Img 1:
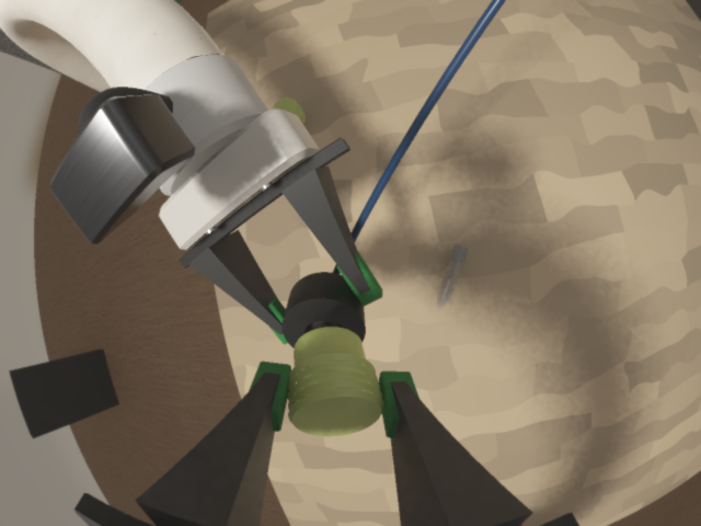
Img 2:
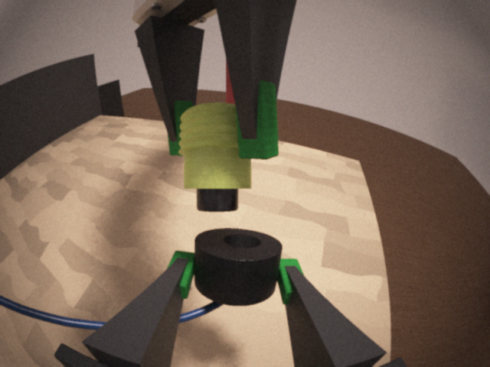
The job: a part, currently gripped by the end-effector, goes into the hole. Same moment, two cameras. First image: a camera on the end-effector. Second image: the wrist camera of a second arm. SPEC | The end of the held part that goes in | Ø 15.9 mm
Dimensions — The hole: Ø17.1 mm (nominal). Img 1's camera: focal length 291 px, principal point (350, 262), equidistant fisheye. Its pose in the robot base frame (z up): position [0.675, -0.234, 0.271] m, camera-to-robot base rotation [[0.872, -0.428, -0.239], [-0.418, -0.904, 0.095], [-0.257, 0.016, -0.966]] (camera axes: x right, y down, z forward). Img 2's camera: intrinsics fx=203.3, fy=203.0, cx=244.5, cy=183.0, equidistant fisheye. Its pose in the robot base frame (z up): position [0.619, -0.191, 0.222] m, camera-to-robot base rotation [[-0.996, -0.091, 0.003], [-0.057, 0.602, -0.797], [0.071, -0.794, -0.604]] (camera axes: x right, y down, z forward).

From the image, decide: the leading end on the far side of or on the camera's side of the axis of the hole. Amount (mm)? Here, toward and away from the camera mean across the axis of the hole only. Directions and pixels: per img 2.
11 mm to the camera's side
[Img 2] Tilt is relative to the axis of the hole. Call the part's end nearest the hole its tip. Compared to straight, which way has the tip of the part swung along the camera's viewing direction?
Toward the camera
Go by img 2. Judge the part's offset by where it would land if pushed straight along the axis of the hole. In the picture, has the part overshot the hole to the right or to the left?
It has overshot to the left.
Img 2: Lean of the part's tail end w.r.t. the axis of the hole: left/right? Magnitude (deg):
5° left
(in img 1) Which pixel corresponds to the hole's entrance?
(322, 334)
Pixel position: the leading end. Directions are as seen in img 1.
(326, 335)
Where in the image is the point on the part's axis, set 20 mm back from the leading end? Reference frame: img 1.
(331, 377)
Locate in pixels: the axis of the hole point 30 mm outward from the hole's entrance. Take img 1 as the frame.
(317, 387)
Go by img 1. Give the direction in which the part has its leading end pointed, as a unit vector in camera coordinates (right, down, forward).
[-0.15, -0.54, 0.83]
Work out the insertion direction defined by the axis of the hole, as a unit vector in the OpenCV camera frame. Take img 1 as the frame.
[-0.01, -0.50, 0.86]
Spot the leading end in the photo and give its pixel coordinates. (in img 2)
(217, 210)
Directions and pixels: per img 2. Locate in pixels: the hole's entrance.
(242, 240)
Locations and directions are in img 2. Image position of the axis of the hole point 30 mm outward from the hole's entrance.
(248, 173)
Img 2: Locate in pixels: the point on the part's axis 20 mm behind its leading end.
(217, 157)
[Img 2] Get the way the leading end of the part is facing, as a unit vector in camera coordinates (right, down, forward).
[0.00, 1.00, -0.03]
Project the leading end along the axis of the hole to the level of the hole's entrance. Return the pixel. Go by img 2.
(215, 247)
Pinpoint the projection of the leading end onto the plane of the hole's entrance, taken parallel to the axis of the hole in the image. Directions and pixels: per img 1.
(328, 310)
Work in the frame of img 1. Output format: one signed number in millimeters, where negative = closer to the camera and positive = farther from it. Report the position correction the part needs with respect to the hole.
15
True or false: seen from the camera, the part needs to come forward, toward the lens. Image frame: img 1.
False
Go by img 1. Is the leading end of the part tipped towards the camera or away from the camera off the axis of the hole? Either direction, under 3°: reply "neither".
neither
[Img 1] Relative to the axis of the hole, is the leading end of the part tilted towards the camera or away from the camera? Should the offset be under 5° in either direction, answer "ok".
ok
